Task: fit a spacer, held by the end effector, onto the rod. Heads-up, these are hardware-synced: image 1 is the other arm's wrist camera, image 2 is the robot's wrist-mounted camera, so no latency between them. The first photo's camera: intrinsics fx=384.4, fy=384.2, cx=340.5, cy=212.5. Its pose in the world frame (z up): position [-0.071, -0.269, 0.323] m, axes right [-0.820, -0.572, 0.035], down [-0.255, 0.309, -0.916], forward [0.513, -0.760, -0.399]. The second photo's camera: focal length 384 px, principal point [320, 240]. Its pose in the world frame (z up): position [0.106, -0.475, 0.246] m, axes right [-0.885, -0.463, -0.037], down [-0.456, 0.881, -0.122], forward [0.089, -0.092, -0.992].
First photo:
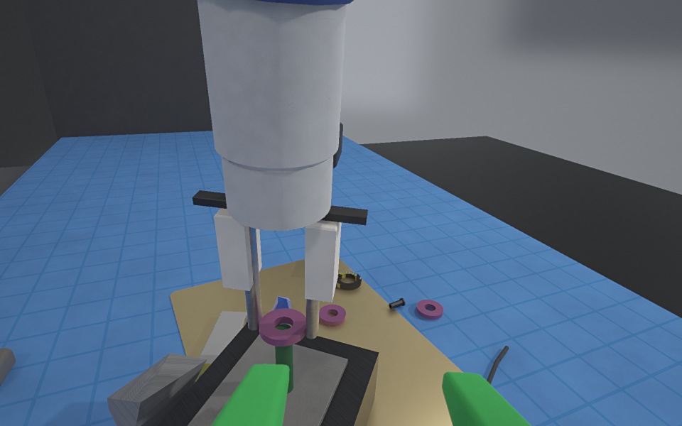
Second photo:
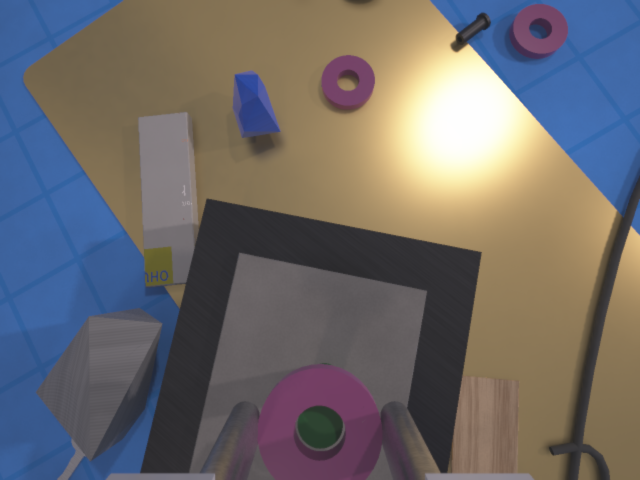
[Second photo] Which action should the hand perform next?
It's lined up and straight, so push it straight on.
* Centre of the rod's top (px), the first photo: [283, 330]
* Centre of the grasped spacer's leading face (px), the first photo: [283, 329]
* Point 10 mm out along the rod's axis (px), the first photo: [283, 319]
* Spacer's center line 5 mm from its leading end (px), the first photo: [283, 324]
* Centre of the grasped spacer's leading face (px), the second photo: [320, 424]
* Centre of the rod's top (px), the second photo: [320, 424]
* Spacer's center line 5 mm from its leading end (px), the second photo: [319, 431]
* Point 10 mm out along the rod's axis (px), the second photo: [318, 437]
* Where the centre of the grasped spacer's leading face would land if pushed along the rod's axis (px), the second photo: [320, 424]
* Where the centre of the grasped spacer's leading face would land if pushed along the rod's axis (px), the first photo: [283, 330]
